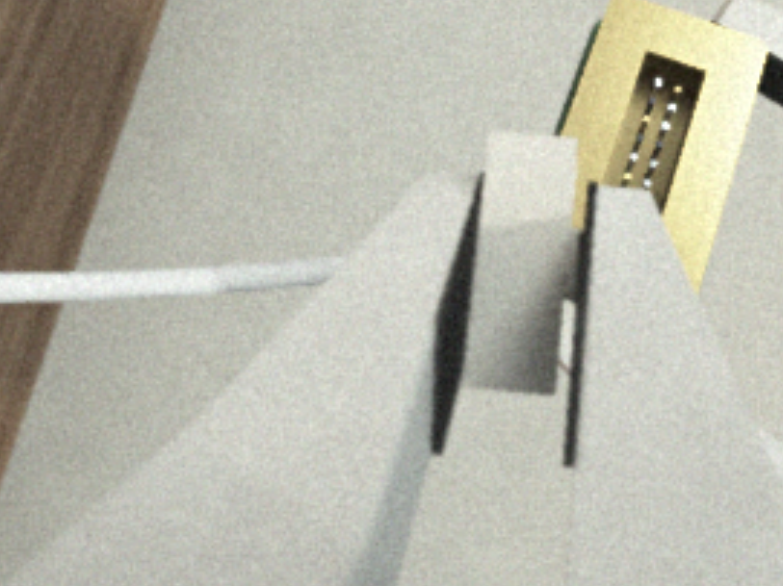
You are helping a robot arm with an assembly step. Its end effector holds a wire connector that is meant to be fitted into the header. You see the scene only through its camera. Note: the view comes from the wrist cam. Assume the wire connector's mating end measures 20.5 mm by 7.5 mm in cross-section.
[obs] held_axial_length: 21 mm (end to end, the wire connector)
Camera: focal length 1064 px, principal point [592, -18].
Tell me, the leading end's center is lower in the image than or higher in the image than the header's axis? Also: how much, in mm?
15.3 mm lower

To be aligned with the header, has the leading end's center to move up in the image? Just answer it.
Yes

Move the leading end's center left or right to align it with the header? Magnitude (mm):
13.9 mm right

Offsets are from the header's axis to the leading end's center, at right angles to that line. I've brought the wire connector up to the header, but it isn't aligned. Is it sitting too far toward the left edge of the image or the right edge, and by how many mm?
The left edge, 13.9 mm

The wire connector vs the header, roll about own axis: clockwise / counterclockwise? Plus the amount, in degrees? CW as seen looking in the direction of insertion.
14 degrees counterclockwise

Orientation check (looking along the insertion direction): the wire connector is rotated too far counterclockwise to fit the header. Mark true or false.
True

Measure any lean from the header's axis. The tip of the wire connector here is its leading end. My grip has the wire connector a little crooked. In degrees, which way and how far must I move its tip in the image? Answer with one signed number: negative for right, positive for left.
4°

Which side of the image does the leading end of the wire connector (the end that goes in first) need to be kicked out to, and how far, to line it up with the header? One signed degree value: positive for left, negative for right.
4°

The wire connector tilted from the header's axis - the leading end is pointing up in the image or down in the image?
Up

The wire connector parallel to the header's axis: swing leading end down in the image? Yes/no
Yes
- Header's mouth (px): [651, 137]
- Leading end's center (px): [533, 257]
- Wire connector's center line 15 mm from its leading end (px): [525, 258]
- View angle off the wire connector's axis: 3 degrees
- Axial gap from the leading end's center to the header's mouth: 6.1 mm
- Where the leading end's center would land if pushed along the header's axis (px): [532, 266]
